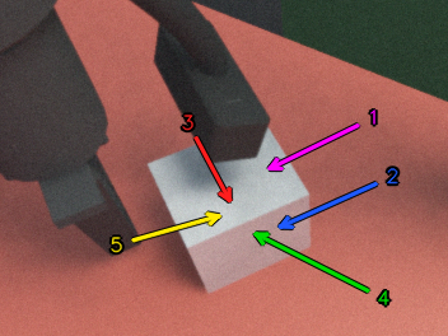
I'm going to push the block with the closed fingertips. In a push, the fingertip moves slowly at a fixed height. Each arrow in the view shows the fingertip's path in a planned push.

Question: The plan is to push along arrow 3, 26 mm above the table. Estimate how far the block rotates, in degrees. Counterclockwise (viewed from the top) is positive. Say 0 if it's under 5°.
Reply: 0
